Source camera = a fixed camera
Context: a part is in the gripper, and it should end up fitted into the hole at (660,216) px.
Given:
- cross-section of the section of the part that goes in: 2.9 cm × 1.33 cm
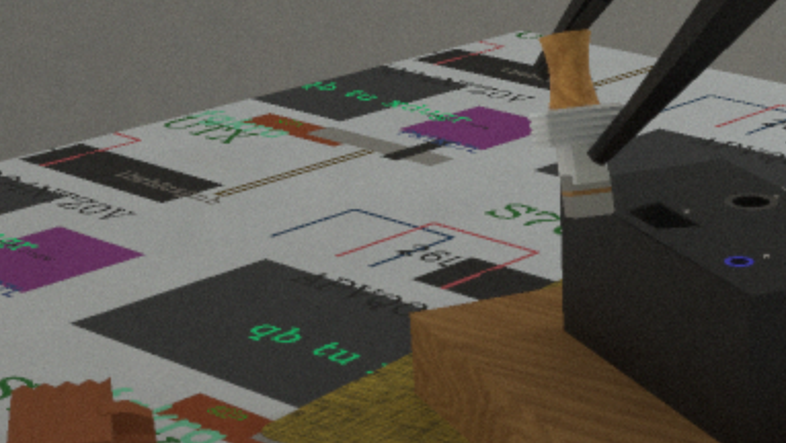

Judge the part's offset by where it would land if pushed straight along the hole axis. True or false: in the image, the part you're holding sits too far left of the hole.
True
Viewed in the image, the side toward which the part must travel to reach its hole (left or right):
Right
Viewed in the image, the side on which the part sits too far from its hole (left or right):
Left
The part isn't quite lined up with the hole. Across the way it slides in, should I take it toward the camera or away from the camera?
away
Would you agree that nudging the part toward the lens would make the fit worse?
Yes
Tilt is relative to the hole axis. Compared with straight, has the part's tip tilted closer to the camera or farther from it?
Closer to the camera.
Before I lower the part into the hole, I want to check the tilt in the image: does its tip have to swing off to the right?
No
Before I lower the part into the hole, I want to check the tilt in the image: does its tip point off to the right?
Yes
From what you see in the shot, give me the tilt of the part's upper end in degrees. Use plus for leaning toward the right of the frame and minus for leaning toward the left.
-7°
